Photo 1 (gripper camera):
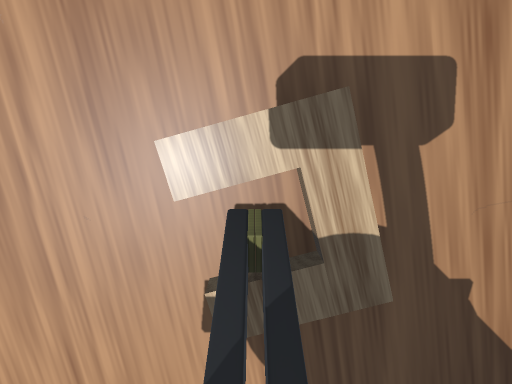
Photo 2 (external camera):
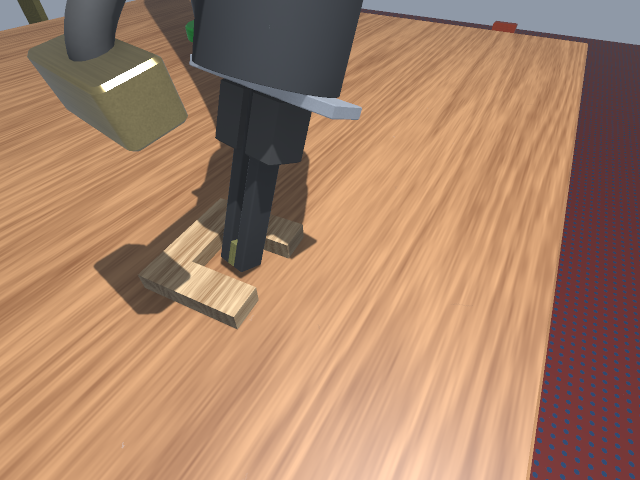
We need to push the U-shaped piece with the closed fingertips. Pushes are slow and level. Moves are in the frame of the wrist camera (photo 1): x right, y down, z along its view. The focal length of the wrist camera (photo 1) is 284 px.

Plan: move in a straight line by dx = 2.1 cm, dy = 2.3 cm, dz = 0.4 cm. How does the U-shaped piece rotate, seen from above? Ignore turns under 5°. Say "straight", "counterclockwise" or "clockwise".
counterclockwise
